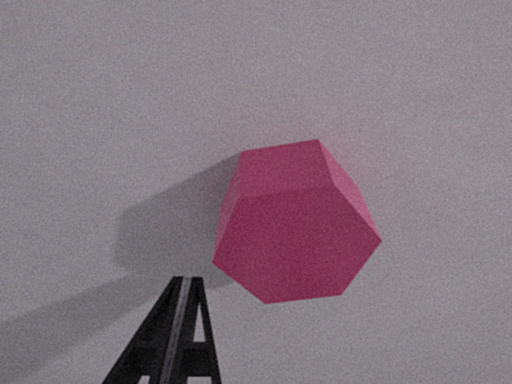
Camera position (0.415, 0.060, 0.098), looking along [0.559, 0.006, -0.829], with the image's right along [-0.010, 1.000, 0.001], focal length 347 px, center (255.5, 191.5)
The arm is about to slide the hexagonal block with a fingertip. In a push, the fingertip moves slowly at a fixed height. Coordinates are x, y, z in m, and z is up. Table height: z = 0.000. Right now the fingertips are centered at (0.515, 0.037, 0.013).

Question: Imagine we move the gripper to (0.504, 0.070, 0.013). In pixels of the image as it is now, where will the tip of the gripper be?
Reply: (282, 266)

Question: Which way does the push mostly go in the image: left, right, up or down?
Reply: right

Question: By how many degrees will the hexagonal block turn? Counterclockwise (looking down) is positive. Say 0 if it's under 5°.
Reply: 30

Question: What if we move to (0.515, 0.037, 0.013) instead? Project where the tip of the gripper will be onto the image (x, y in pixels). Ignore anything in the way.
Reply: (187, 286)

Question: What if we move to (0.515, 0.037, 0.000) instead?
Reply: (194, 261)

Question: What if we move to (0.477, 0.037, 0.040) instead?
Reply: (155, 270)

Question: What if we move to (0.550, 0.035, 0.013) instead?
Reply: (193, 343)
